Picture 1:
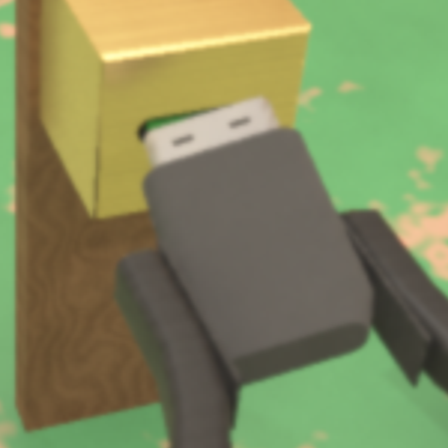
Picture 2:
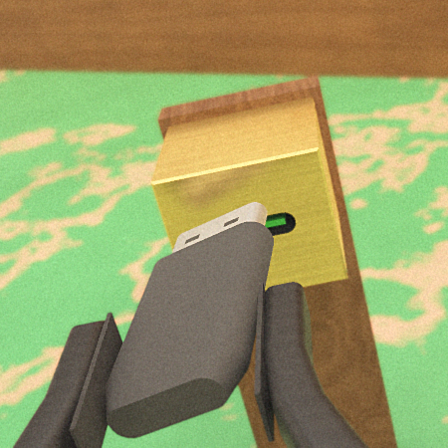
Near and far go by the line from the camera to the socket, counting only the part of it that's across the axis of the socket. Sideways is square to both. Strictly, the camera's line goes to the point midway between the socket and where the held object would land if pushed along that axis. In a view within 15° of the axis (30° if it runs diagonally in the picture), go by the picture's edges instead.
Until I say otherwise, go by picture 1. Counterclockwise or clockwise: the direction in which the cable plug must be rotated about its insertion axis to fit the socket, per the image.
clockwise
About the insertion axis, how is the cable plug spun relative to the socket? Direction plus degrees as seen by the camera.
CCW 17.4°
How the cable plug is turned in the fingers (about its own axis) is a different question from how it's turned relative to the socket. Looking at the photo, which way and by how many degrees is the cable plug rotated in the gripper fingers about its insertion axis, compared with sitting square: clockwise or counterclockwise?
counterclockwise, 17.7°
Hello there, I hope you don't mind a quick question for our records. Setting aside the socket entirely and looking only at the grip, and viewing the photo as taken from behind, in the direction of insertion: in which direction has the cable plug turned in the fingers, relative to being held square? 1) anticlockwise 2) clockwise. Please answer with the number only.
1
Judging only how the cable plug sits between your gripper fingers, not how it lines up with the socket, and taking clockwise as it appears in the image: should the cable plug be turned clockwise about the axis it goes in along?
Yes
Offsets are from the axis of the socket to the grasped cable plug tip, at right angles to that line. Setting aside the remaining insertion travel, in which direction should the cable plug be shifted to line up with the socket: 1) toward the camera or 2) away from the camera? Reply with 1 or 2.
2
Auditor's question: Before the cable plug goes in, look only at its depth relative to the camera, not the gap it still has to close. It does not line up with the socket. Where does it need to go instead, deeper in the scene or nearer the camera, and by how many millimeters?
Deeper in the scene, 8 mm
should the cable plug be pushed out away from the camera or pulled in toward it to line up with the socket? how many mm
pushed out away from the camera, 8 mm
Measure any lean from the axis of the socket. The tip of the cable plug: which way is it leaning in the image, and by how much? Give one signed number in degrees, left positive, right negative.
-8.8°
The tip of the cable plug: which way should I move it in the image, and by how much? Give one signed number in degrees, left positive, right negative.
8.8°
